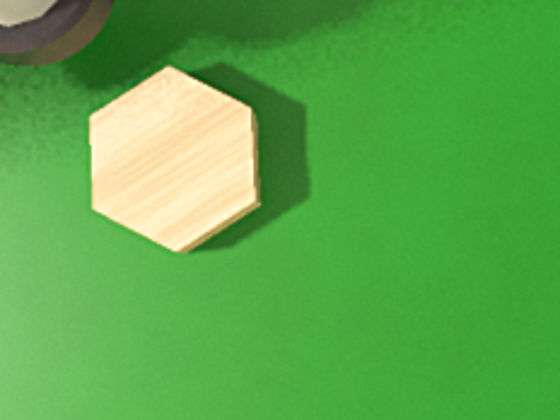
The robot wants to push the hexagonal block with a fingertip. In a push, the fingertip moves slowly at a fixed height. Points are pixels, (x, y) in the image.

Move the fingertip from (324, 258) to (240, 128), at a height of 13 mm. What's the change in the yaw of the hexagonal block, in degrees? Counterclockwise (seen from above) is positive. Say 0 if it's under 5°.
28
